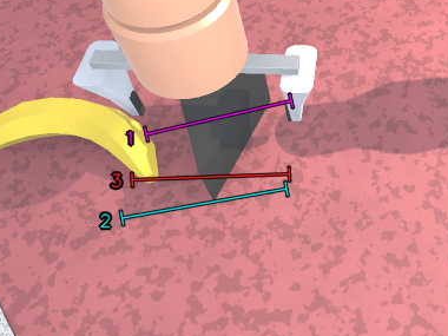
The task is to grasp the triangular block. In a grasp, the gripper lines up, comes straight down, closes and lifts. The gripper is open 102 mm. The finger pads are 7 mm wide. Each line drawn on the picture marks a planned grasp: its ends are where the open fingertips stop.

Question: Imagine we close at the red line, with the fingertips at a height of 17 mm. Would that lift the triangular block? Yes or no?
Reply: Yes
